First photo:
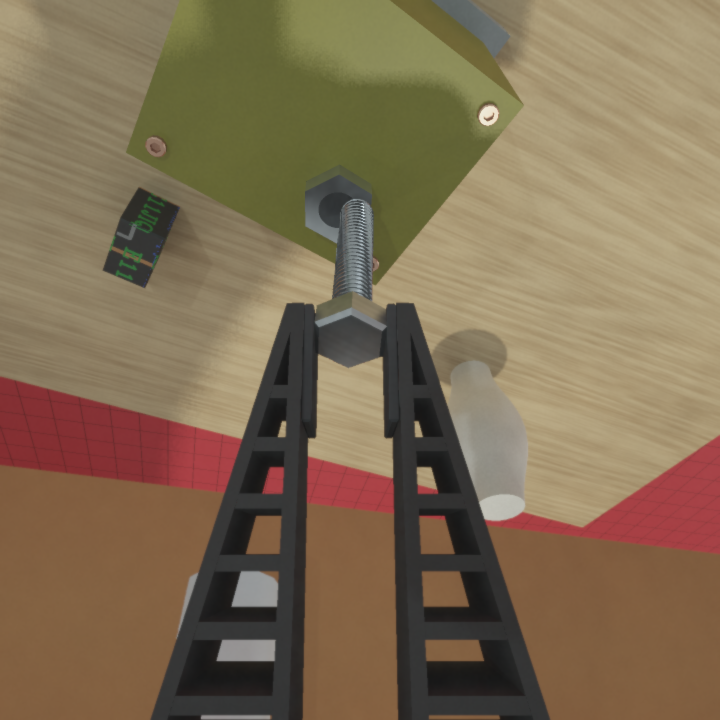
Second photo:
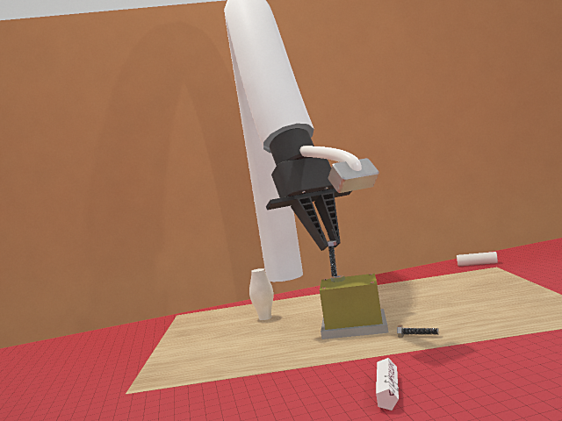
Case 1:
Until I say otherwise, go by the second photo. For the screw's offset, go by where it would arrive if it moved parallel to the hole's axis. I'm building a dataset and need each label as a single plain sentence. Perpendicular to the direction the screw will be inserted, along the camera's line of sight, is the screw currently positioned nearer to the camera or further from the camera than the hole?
It is positioned nearer to the camera.

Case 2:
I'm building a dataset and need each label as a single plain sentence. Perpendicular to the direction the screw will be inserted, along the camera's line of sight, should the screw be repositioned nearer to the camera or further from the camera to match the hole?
It should be repositioned further from the camera.

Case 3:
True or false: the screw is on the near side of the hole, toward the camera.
True

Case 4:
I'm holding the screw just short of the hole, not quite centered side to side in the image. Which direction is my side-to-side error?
Leftward.

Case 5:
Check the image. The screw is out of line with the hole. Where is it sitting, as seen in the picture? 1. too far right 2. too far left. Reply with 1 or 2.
2

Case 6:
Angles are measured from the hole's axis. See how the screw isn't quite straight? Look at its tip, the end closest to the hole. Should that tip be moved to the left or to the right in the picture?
Right

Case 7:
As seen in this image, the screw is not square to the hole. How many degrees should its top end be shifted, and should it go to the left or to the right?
2 degrees, to the left

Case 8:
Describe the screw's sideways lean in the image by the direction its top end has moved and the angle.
Right, 2°
